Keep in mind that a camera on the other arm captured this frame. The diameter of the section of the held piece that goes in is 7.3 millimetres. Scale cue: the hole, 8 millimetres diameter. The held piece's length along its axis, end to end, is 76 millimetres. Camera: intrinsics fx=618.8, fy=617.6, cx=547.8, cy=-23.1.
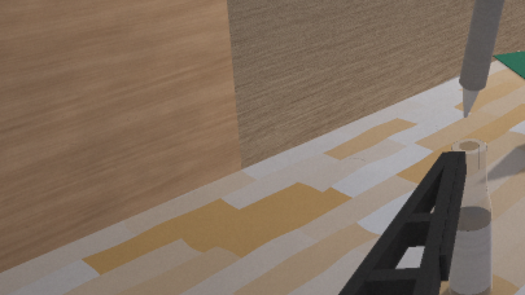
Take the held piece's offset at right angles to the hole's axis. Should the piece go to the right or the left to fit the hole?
It should go to the right.
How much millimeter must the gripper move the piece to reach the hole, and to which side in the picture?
1 mm to the right
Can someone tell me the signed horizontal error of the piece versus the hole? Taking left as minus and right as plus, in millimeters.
-1 mm
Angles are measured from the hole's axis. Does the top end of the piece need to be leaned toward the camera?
No
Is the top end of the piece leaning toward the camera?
Yes
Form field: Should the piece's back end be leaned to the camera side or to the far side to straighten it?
The back end should be leaned 16° to the far side.
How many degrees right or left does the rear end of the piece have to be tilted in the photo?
10° left.
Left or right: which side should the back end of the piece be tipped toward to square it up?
Left
